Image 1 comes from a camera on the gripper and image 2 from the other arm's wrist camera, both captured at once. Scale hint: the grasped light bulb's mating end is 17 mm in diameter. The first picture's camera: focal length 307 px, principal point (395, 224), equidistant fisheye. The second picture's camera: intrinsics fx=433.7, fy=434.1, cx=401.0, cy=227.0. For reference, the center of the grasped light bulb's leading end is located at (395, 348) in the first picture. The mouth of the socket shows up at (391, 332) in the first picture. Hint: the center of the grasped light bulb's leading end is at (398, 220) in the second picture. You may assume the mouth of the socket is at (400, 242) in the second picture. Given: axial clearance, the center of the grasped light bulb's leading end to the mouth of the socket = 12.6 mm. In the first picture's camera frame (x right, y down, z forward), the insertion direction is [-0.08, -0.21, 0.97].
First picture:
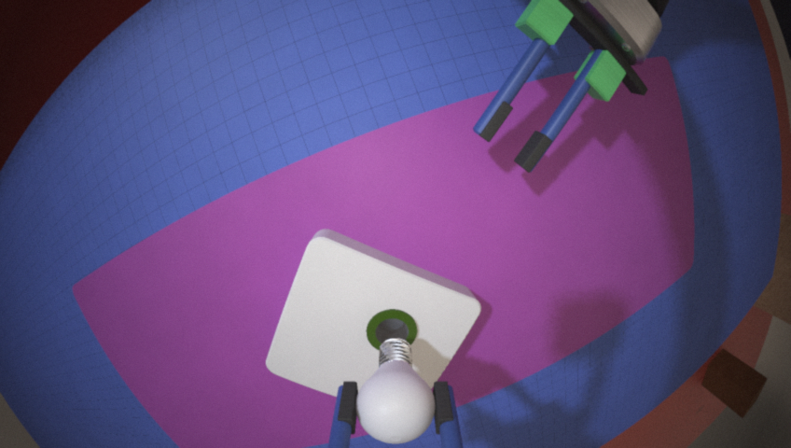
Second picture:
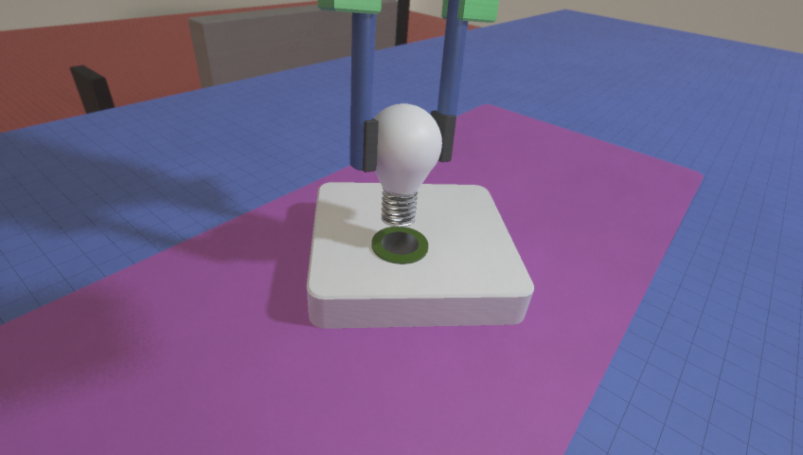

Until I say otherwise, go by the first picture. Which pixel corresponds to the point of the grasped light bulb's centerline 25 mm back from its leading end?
(395, 385)

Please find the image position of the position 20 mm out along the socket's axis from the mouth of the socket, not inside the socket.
(394, 353)

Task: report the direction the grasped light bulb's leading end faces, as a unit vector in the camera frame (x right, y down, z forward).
[0.00, -0.35, 0.94]

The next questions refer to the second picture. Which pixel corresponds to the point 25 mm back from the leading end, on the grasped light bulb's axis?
(401, 170)

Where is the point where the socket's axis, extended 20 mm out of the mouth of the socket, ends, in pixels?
(403, 209)

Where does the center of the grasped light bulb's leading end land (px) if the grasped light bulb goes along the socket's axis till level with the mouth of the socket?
(396, 240)

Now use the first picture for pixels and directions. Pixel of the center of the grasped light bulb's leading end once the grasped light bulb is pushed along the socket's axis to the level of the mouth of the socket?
(393, 336)

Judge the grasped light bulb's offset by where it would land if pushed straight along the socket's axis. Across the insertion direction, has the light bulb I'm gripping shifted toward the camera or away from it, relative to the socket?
It has shifted away from the camera.

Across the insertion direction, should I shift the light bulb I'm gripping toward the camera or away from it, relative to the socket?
I should shift it toward the camera.

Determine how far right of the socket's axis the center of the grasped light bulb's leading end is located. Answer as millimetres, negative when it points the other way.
+1

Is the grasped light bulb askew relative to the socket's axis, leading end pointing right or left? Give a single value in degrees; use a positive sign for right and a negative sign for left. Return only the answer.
+6

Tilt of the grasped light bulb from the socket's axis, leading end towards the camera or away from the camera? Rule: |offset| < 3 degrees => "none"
towards
